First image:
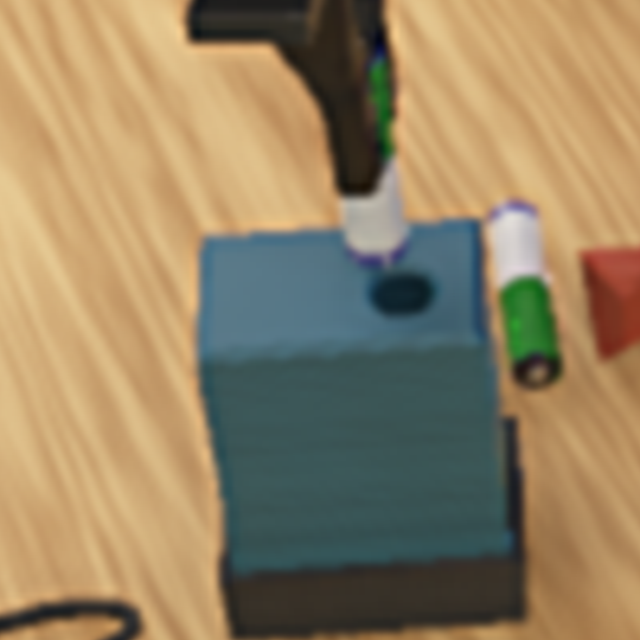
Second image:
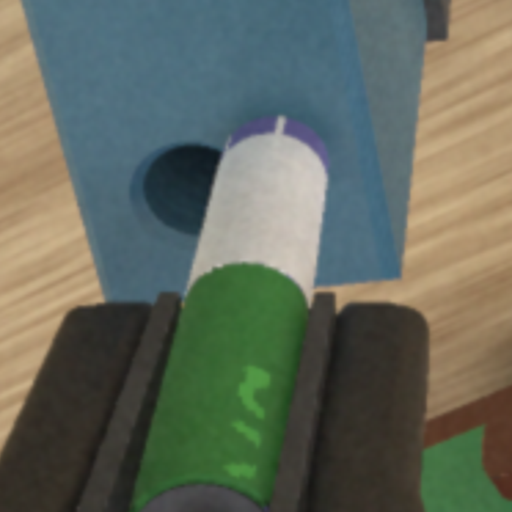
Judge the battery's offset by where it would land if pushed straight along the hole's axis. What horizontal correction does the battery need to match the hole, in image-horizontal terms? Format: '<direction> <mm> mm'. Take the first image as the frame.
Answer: right 3.4 mm

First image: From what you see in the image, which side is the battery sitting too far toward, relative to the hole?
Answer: The left

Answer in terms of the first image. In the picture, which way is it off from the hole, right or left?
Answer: left

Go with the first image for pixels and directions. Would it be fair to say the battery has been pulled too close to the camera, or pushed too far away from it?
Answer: pushed

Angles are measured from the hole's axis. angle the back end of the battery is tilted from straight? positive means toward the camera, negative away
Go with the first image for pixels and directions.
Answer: -3°

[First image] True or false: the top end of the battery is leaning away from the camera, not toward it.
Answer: True

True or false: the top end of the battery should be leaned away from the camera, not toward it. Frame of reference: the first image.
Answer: False
